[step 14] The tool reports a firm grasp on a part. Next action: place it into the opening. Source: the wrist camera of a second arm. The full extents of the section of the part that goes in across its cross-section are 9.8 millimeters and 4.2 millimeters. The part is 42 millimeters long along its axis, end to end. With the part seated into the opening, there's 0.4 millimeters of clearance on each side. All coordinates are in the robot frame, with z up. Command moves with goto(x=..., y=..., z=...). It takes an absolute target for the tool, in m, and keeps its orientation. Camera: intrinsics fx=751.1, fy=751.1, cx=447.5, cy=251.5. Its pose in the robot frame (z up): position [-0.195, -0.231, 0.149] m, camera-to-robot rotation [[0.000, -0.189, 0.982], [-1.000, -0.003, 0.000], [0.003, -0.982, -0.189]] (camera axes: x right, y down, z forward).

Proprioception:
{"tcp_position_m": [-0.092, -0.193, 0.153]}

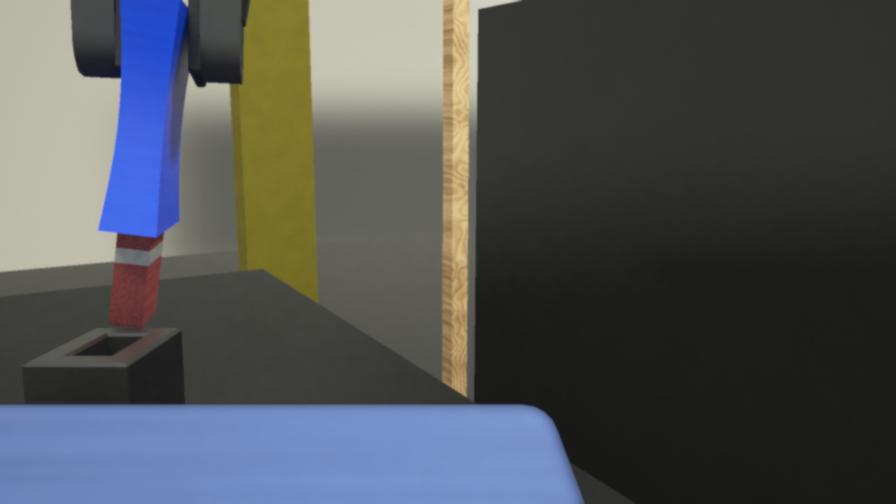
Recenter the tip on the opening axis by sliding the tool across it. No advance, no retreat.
goto(x=-0.104, y=-0.195, z=0.154)
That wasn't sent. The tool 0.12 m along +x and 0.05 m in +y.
goto(x=0.028, y=-0.143, z=0.153)
